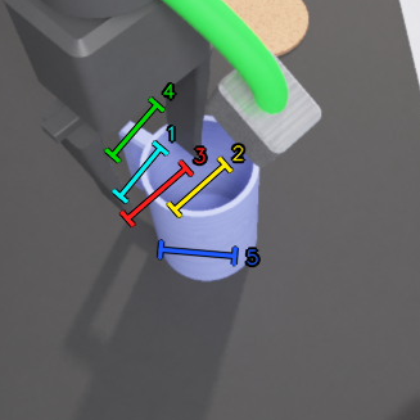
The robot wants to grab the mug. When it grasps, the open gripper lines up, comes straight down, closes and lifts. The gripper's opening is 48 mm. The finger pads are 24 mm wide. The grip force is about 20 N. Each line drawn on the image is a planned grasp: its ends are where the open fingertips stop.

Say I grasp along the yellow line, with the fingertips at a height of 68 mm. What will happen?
A finger hits the mug on the way in.
